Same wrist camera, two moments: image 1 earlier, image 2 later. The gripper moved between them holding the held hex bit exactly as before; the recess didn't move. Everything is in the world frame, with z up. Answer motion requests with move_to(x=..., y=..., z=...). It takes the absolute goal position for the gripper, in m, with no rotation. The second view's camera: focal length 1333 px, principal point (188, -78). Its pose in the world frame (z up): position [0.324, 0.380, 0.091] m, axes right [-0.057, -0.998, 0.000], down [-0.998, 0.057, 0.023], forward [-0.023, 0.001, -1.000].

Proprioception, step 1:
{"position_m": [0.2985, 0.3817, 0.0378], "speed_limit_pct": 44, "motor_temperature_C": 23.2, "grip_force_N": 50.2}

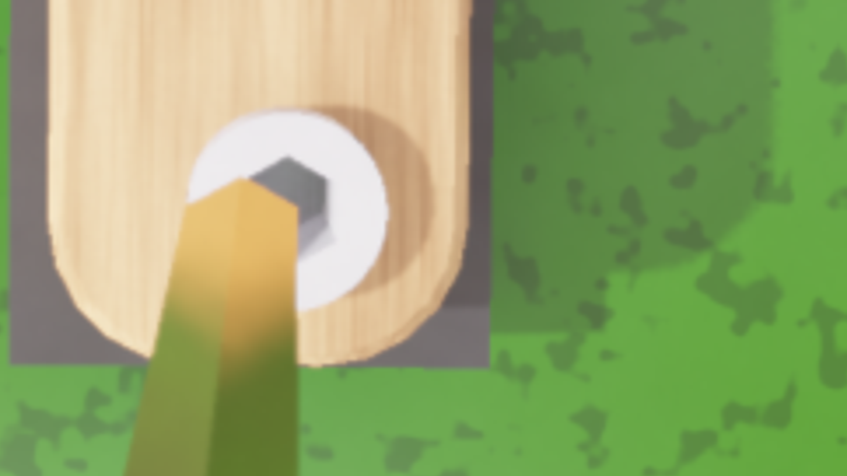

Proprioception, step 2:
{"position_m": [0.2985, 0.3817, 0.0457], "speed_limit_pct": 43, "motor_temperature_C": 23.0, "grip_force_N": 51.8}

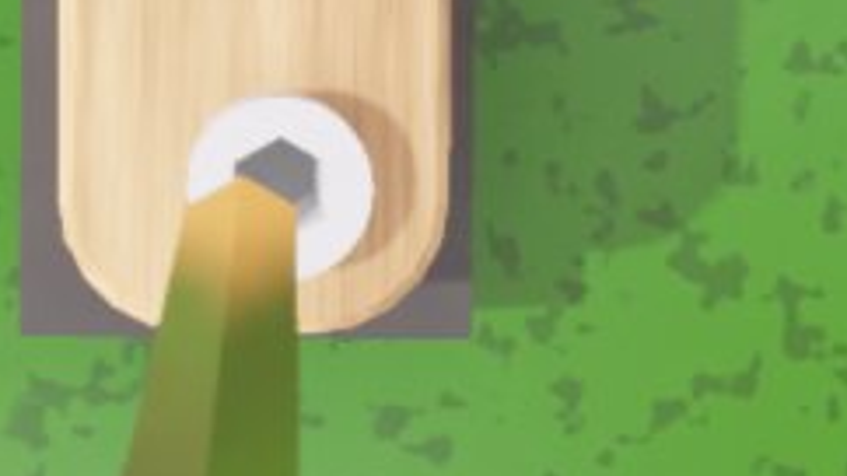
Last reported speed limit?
43%
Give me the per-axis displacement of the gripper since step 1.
[0.0000, 0.0000, 0.0079]
